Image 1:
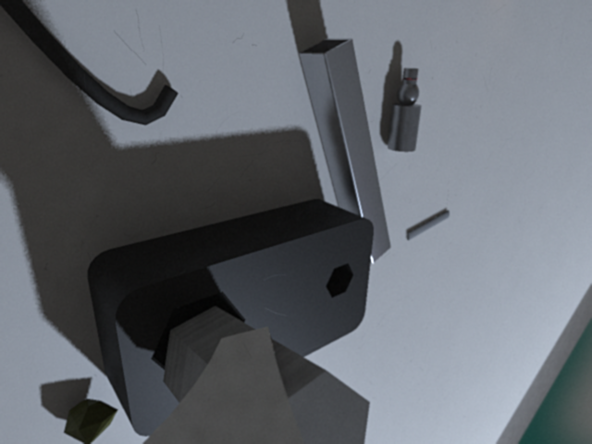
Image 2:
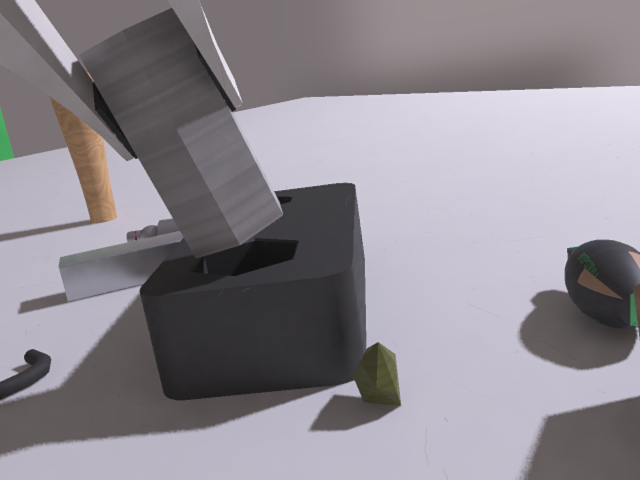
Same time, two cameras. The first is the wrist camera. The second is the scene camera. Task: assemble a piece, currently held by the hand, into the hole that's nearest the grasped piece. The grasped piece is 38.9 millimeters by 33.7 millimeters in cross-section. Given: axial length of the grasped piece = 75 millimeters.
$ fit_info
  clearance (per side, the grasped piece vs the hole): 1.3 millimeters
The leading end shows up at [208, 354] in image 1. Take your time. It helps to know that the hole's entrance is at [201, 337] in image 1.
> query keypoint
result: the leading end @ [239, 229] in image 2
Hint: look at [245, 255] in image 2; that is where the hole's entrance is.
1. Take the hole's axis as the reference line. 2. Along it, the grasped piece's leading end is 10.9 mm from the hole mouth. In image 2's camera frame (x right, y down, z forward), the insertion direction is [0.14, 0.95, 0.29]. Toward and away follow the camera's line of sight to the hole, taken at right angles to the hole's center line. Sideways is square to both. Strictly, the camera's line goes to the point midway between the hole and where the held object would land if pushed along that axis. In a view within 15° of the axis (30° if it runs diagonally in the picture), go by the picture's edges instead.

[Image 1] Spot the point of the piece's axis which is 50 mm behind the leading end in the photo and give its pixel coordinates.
[268, 405]
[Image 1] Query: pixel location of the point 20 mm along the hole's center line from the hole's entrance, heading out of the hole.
[224, 364]
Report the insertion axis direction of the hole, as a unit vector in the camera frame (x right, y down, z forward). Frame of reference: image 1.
[-0.62, -0.31, 0.72]
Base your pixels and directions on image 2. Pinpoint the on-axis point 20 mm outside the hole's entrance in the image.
[235, 202]
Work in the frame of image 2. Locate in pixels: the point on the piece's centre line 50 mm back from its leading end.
[169, 102]
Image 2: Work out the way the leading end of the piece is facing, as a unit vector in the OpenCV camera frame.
[0.43, 0.85, 0.32]
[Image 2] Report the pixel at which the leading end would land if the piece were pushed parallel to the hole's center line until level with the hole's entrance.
[244, 257]
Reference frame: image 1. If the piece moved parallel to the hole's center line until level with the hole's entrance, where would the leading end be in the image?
[196, 340]
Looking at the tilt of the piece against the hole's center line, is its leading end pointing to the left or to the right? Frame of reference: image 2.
right
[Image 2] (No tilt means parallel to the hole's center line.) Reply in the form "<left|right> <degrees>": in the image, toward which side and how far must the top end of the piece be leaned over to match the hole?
right 17
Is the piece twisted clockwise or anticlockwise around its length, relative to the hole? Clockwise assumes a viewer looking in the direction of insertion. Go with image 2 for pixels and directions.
anticlockwise
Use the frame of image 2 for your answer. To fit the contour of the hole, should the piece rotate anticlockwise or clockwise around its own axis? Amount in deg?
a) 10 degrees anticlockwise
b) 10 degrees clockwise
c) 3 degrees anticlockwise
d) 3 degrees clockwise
b
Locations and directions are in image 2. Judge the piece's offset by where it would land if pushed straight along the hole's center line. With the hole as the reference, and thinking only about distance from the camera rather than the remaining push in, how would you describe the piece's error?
Closer to the camera than the target
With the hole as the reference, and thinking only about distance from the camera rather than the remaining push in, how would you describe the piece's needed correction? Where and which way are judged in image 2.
Further from the camera
